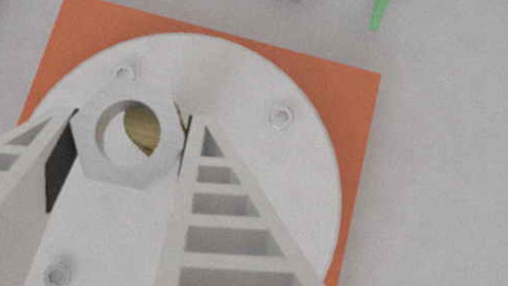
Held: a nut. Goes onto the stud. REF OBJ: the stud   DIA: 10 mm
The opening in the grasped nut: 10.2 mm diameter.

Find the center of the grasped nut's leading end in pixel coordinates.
(134, 139)
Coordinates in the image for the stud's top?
(151, 118)
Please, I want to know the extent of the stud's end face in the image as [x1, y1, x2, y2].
[123, 90, 179, 146]
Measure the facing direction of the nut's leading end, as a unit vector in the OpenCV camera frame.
[-0.04, 0.31, 0.95]
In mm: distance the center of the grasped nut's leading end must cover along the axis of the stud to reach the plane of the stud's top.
Hard to tell from nearly end-on: roughly 0 to 6 mm. A side view would settle it.
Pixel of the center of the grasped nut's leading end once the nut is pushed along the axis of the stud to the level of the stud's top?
(135, 139)
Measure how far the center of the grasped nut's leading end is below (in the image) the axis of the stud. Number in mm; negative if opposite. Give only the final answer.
3.6
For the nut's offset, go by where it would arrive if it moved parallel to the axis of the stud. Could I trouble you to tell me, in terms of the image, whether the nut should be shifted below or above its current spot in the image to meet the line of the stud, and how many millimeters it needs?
Above, 3.6 mm
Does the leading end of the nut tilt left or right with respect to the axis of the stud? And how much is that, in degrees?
0.0°
